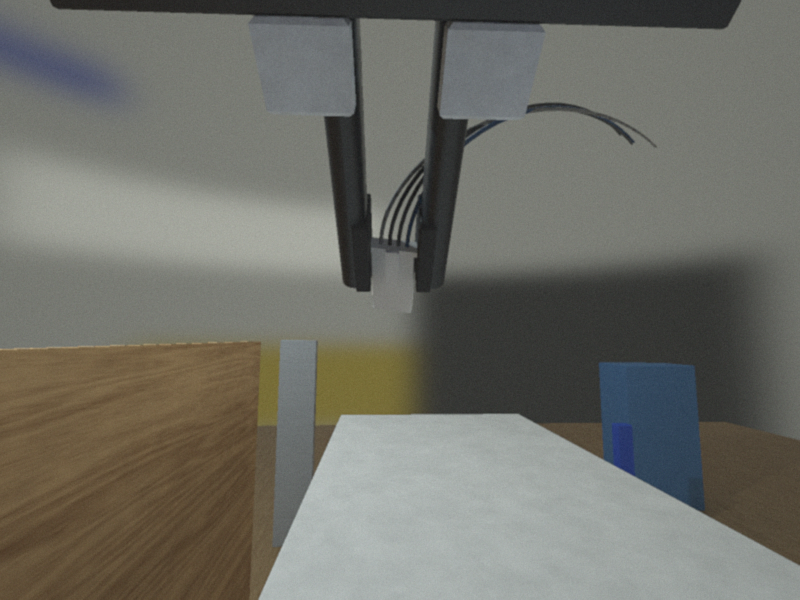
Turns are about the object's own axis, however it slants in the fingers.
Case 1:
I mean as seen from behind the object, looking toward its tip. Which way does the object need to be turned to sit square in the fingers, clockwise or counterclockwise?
Counterclockwise

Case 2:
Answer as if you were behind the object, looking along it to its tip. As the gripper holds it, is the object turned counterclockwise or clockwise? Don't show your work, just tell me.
Clockwise

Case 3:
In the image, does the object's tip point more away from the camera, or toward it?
Away

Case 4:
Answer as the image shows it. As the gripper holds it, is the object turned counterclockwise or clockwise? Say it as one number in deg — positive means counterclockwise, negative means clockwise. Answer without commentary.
-10

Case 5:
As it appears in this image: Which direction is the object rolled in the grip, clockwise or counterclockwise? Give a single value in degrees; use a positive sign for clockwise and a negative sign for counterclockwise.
10
